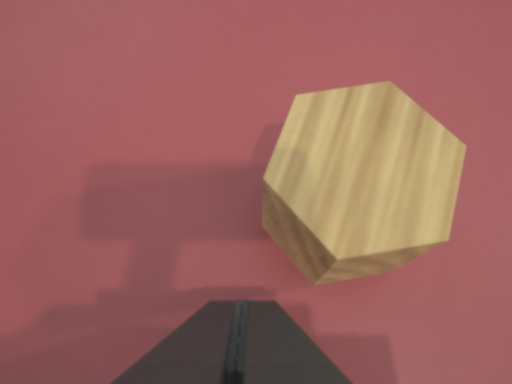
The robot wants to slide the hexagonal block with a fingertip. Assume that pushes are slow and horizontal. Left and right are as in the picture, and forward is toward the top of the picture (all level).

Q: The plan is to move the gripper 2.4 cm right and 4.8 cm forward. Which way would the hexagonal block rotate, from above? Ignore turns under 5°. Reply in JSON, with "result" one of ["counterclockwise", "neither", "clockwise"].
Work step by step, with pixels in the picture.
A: The push goes from (242, 326) to (319, 168).
In the picture, it goes mostly up.
The center of mass is at (348, 192). Projected to the push's height, it's at (342, 202).
The push's line passes left of the center of mass.
Pushing up, left of the center of mass, turns it clockwise.
Answer: {"result": "clockwise"}

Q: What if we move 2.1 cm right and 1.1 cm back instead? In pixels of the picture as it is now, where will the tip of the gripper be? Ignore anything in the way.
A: (322, 370)
